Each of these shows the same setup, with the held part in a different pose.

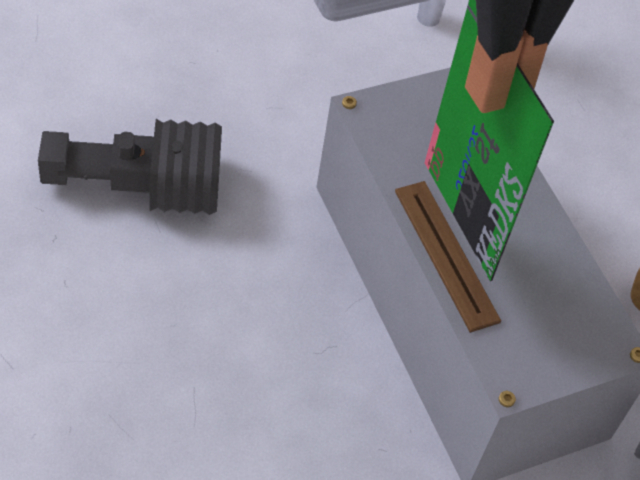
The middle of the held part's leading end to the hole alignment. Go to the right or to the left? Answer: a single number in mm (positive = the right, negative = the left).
0
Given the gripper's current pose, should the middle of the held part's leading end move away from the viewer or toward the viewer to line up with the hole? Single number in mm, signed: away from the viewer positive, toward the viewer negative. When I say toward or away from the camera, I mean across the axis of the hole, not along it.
0
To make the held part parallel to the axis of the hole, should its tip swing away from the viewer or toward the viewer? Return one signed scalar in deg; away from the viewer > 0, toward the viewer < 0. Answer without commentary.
0
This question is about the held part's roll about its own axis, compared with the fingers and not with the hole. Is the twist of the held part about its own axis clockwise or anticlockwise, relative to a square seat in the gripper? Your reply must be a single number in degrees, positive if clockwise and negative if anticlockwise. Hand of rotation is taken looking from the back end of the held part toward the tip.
0
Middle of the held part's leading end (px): (457, 220)
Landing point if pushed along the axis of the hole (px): (447, 252)

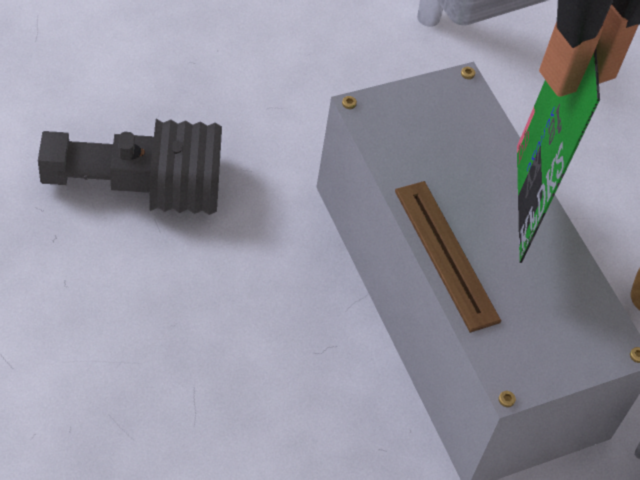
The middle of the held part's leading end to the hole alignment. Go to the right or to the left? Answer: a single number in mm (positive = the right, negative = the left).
-19
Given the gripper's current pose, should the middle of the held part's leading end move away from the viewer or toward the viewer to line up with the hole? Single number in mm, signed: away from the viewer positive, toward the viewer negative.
-20
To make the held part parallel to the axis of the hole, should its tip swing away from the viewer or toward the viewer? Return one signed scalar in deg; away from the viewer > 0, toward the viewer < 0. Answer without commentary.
+2
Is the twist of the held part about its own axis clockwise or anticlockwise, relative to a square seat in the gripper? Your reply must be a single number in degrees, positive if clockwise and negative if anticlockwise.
+31
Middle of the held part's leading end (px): (519, 203)
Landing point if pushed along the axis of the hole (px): (509, 227)

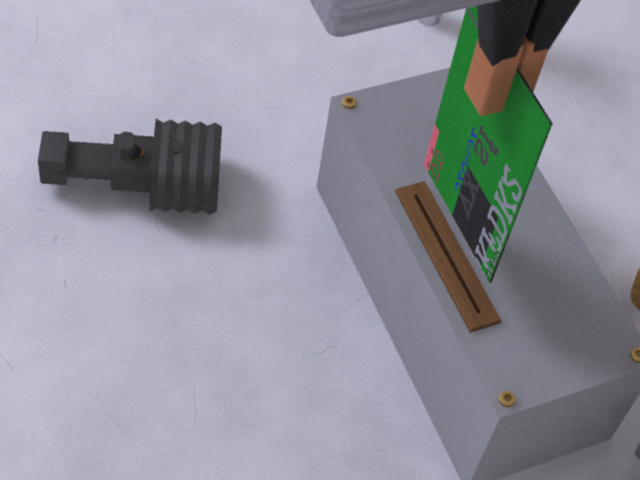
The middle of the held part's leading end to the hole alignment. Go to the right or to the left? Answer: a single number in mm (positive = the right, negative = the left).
0
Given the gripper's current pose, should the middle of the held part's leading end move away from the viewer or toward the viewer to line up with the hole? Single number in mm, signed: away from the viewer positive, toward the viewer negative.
0
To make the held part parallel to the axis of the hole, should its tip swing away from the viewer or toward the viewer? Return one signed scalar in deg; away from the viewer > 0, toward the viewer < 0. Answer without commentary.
0
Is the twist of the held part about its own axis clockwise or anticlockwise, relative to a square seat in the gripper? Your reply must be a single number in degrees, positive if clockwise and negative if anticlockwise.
0
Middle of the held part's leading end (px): (456, 222)
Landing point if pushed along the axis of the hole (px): (447, 252)

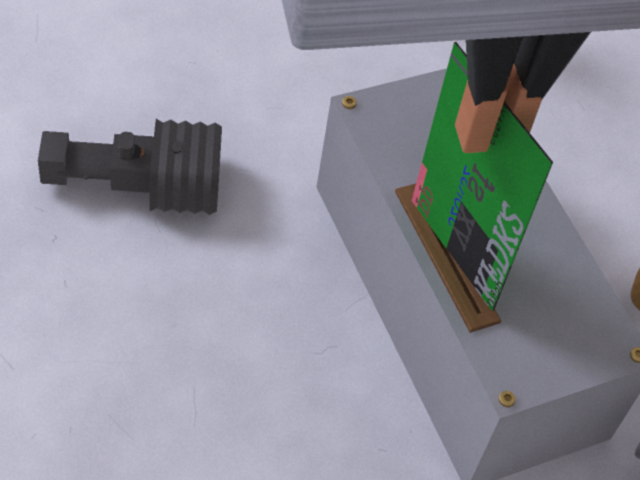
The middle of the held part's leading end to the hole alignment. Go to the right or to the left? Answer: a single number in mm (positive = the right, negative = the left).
-2
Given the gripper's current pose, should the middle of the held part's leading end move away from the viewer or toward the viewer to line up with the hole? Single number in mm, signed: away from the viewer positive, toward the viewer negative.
+2
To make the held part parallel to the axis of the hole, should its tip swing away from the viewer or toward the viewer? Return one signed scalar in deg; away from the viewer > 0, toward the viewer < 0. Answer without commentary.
0
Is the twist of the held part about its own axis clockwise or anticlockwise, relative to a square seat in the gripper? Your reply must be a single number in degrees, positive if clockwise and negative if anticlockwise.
-20
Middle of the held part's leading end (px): (451, 254)
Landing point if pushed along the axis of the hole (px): (450, 257)

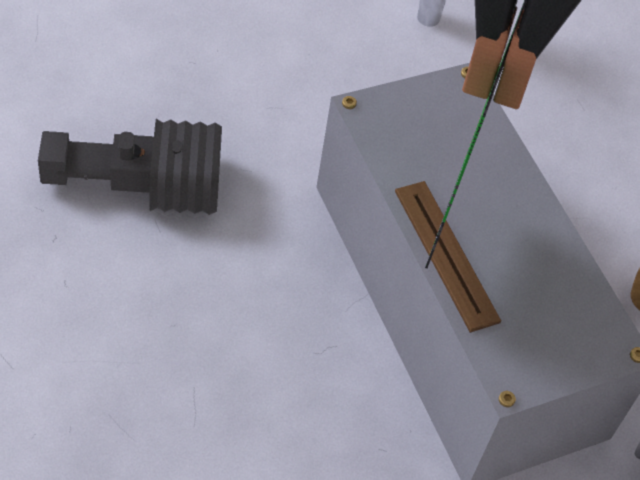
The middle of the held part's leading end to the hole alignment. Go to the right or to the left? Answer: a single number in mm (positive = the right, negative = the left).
+4
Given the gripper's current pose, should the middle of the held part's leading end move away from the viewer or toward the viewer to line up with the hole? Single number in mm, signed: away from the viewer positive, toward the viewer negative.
-2
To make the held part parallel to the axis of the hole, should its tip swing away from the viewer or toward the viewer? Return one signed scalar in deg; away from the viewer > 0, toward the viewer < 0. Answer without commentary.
-2
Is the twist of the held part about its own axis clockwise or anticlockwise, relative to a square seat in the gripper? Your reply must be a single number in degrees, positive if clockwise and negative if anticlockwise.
0
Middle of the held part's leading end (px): (447, 208)
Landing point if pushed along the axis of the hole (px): (436, 244)

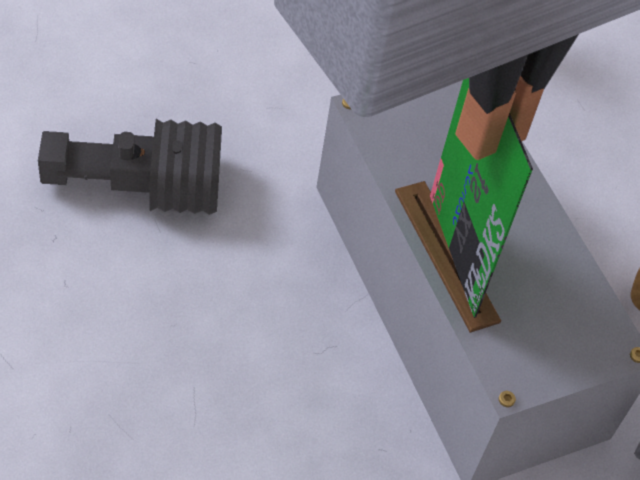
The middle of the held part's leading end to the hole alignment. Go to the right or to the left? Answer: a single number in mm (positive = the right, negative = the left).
-2
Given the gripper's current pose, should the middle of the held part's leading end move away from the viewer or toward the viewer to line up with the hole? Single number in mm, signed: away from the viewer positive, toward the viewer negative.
+3
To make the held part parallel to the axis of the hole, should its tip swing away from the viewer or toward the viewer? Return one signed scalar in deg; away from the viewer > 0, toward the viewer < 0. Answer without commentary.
0
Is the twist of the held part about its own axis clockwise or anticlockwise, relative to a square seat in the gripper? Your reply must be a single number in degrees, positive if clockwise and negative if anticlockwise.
+16
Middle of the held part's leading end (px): (452, 255)
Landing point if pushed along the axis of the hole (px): (450, 259)

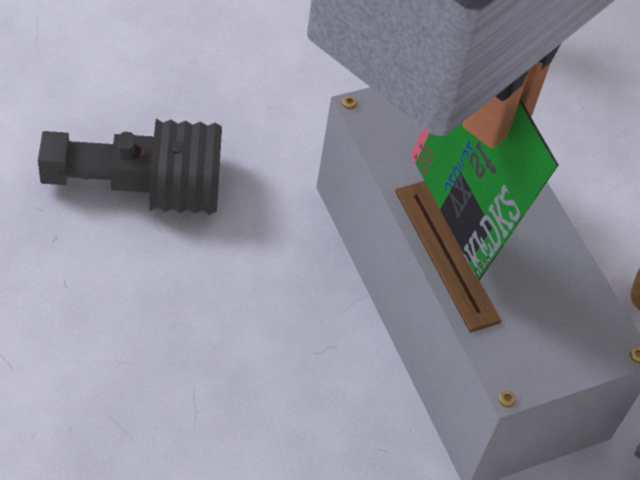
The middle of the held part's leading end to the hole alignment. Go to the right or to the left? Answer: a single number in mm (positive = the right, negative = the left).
+5
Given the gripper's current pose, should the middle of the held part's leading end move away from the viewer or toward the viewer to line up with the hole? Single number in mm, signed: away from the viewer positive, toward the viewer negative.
-6
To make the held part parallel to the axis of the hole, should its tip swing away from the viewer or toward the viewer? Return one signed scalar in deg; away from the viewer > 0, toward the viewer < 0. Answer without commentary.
-8
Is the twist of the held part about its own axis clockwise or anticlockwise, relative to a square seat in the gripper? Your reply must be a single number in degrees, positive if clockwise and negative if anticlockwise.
+19
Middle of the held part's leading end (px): (444, 216)
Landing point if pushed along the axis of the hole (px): (438, 235)

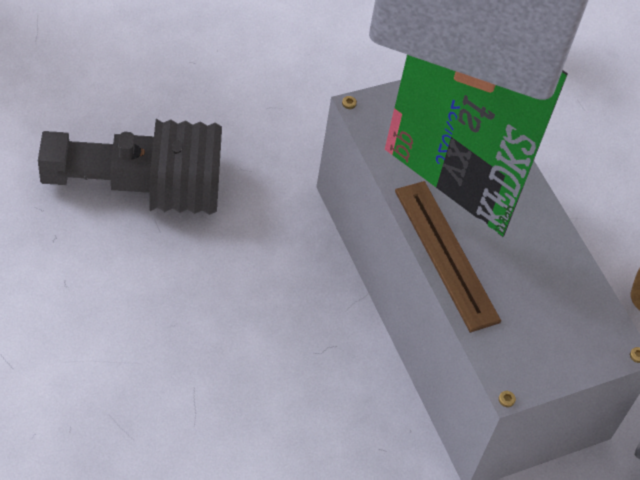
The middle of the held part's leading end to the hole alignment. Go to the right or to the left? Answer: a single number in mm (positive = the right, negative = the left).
+8
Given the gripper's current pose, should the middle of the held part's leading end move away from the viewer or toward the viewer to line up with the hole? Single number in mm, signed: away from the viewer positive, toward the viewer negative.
-8
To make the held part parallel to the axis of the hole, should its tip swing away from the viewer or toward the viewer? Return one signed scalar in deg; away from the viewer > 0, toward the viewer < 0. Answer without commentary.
-1
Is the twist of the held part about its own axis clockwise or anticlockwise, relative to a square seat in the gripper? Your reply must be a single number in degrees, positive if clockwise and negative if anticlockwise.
+21
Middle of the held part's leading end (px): (443, 192)
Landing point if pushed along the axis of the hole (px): (432, 230)
